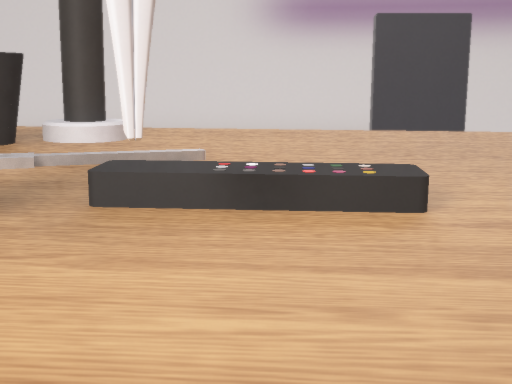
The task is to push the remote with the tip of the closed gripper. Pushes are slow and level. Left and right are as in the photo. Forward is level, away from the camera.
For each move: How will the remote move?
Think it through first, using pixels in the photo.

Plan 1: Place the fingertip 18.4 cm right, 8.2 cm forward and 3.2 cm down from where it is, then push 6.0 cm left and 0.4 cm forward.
Center of mass: (257, 184)
Path: (501, 184) to (390, 182)
The line of the push goes through the center of mass.
That leaves almost no lever to turn it.
Answer: It slides along with almost no turn.
